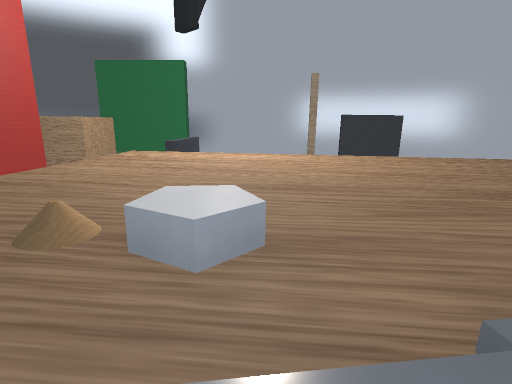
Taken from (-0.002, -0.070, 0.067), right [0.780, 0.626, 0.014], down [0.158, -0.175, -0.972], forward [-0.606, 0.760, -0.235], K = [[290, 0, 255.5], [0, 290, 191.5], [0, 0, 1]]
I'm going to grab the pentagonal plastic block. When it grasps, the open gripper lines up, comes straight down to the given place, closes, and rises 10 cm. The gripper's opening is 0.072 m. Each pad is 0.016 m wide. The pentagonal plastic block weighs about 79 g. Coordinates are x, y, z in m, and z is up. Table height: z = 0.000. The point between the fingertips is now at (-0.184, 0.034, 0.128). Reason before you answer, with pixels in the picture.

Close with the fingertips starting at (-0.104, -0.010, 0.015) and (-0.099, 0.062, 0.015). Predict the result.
Open fingertips: (153, 249) and (267, 212)
Their height above the table: 0.015 m
Way in: clear.
The fingers overlap it by 0.010 m from their tips.
Width at the pads: 0.054 m
Once gripped, the pads press on it about 20° from head-on.
Weight: about 79 g
Center of mass: (199, 219), 0.025 m horizontally from the middle of where it's gripped
The pads can hold that.
Answer: It's held firmly, and lifts cleanly.
